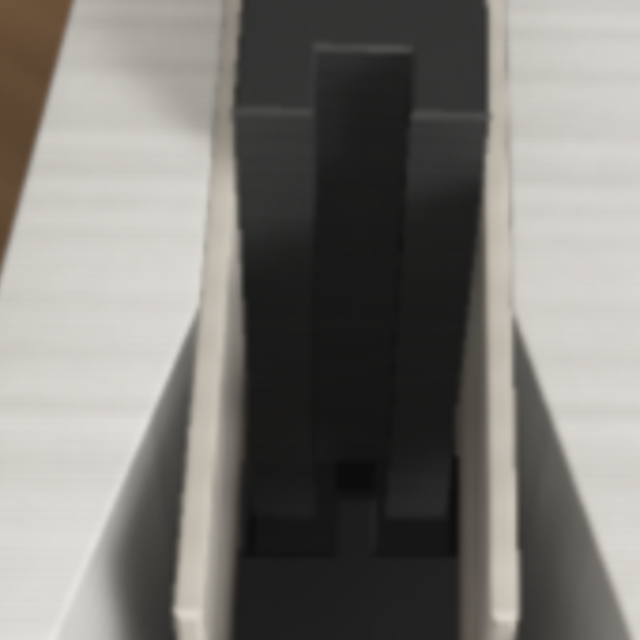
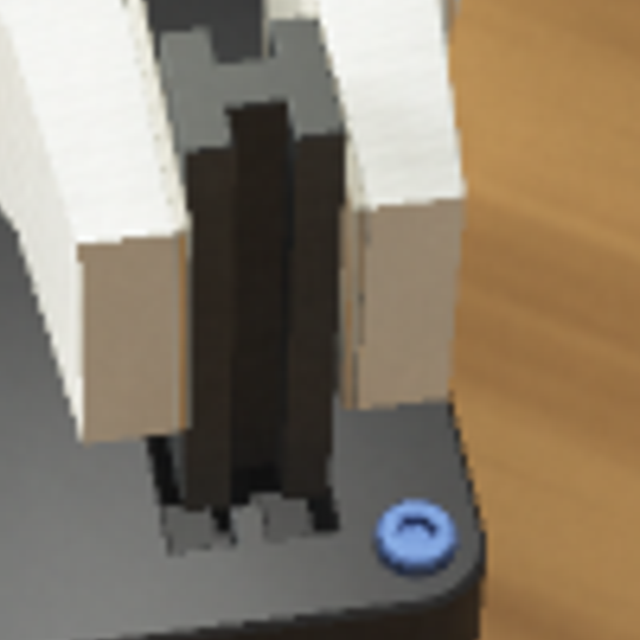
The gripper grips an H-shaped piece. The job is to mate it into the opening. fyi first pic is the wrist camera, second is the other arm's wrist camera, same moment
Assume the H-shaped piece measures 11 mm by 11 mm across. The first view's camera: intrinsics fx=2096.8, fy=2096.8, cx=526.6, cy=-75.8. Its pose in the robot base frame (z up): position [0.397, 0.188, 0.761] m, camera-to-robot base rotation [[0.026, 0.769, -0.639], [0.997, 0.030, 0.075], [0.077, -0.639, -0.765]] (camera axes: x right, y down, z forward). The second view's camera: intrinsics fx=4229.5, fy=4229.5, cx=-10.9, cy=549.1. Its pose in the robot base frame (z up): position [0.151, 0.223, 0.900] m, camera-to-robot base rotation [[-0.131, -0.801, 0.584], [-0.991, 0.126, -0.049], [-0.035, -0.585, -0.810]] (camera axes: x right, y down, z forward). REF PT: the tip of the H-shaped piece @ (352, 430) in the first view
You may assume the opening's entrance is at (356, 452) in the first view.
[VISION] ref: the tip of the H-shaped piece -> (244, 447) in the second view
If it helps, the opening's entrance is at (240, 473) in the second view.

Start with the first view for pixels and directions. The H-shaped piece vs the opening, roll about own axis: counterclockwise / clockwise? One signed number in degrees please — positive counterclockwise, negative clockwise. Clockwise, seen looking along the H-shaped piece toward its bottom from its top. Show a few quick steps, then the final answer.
Across its bottom, its midline runs from (258, 429) to (445, 431)
Matched to the opening, that would run from (258, 429) to (445, 431)
So it's rolled about 0°
Answer: 0
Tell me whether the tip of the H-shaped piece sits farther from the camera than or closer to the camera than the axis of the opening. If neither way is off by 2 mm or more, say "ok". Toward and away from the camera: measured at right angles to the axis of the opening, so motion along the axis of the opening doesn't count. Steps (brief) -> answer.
The first view: bottom at (352, 430), opening at (356, 452)
The second view: bottom at (244, 447), opening at (240, 473)
Let g be the gap along the axis, d the offset away from the first view's camera, and s the offset to the right in the first view
s ≈ -0.3 mm
In the first view it looks 1.2 mm out along the axis: 0.43 g + 0.9 d = 1.2
In the second view it looks 2.0 mm out along the axis: 0.6 g - 0.79 d - 0.15 s = 2.0
Solving: g = 3.1 mm, d = -0.1 mm
Answer: ok
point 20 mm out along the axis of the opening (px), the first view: (361, 283)
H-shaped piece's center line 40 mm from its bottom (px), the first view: (364, 21)
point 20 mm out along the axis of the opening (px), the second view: (244, 306)
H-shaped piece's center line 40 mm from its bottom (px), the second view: (252, 89)
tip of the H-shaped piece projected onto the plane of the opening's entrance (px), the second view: (243, 471)
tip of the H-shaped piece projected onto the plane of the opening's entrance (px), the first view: (351, 453)
